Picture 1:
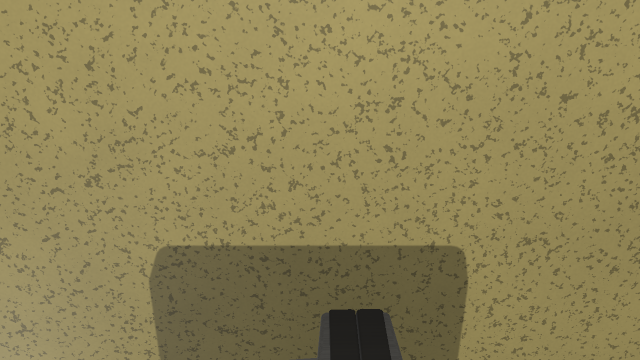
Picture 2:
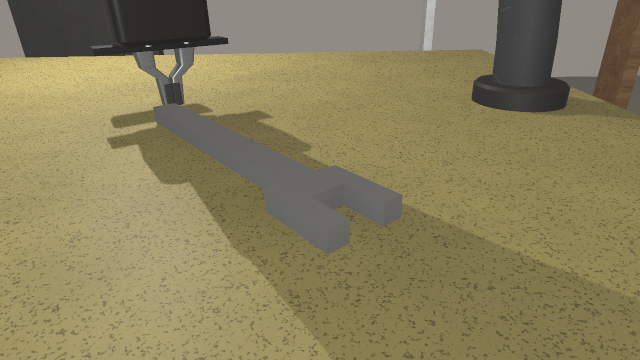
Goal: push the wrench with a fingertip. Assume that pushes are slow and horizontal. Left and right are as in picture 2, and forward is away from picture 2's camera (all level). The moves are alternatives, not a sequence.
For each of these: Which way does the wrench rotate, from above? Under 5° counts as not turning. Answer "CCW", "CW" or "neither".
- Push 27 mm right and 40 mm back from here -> neither
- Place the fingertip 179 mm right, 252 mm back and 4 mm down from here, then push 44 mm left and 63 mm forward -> neither
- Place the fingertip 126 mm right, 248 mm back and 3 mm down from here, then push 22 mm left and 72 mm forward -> neither
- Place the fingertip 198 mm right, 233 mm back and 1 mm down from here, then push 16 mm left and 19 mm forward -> neither
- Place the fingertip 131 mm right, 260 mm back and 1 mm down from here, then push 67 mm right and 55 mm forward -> CCW
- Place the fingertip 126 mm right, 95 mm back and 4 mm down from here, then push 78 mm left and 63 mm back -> CCW
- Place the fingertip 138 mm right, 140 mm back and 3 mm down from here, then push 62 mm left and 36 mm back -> CW
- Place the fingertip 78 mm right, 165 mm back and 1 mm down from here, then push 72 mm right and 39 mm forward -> CCW
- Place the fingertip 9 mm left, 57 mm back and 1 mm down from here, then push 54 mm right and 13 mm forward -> CW
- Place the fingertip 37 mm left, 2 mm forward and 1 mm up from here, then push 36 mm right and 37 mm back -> neither
